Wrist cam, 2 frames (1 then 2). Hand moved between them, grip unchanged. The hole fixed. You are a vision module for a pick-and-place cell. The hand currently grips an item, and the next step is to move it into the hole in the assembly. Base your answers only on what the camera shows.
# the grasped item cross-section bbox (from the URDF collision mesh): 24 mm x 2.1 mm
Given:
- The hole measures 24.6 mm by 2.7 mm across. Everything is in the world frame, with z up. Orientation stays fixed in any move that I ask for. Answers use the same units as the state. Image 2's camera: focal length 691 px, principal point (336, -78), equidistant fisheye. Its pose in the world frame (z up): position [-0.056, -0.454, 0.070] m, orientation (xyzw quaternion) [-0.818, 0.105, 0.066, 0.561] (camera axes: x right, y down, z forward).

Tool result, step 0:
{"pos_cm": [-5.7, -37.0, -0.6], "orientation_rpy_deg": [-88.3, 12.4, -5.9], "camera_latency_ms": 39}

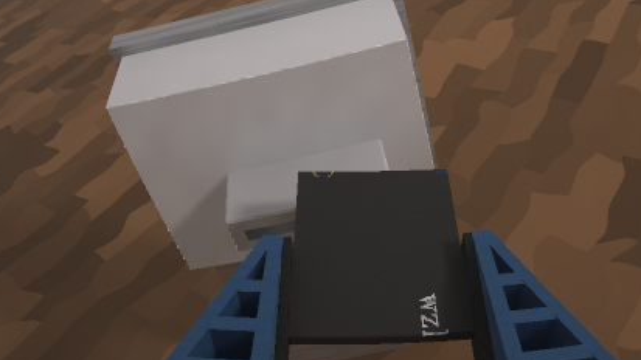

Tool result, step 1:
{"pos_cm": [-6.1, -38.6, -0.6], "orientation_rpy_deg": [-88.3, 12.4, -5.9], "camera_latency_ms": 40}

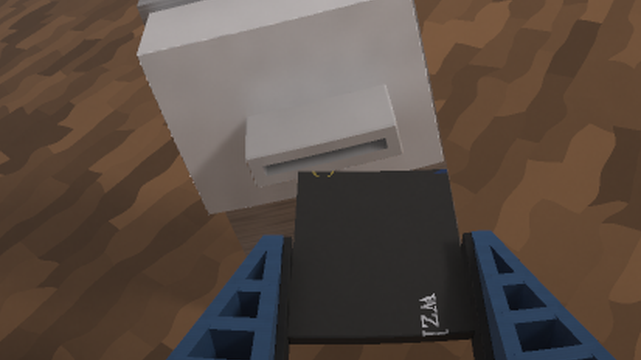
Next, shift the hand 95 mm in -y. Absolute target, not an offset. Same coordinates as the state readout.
[-6.1, -48.1, -0.6]

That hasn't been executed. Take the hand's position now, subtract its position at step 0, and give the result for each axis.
[-0.4, -1.6, 0.0]
